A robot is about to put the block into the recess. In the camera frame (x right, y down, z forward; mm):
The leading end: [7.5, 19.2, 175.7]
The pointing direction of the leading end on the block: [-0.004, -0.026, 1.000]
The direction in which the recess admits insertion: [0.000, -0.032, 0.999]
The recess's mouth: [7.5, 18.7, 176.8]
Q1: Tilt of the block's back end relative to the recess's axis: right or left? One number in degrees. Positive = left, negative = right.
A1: 0

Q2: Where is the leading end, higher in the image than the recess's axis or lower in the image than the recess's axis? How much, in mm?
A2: 0 mm

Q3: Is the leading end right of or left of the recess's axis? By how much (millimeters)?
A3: 0 mm

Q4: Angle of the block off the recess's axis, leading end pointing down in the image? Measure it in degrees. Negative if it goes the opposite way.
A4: 0
